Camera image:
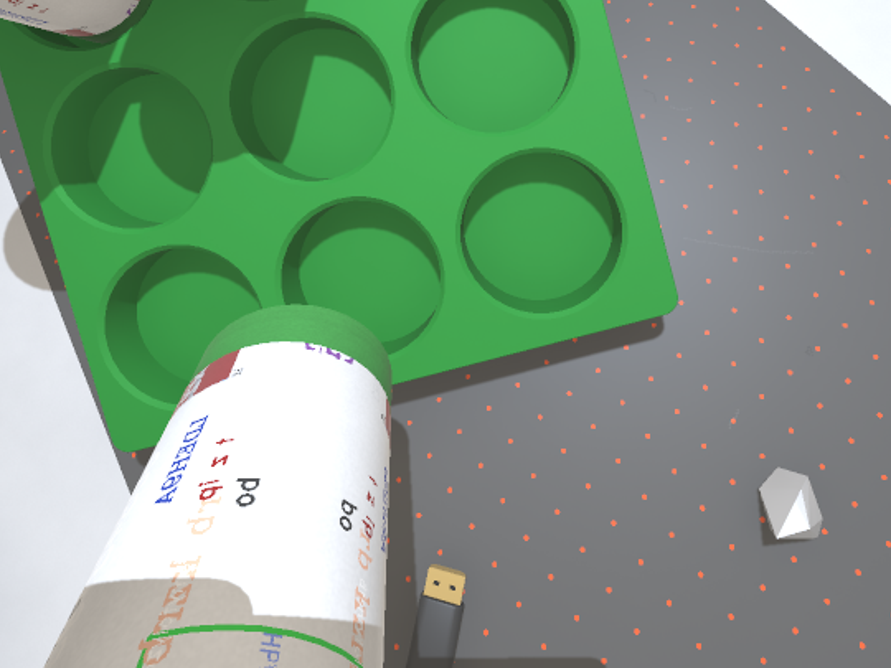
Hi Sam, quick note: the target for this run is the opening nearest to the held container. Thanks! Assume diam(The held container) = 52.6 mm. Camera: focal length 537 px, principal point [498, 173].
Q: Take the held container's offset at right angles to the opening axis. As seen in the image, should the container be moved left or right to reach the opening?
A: Right

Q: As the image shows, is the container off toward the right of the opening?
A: No

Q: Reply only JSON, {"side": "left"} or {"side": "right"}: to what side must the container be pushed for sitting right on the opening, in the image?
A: {"side": "right"}

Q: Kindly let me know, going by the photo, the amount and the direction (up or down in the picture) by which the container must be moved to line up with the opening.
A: Up, 15.6 mm

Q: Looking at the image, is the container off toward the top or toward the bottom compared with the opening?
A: It's off toward the bottom of the image.

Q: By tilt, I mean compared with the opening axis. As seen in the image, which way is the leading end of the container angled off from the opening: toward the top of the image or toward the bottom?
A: top

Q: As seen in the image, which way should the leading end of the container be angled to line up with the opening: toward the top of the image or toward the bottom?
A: bottom

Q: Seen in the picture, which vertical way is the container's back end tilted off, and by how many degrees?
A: Down, 19.0°

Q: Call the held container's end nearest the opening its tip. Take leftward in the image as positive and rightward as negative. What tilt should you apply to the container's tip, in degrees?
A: -9.8°

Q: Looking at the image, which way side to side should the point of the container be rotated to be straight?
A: Right
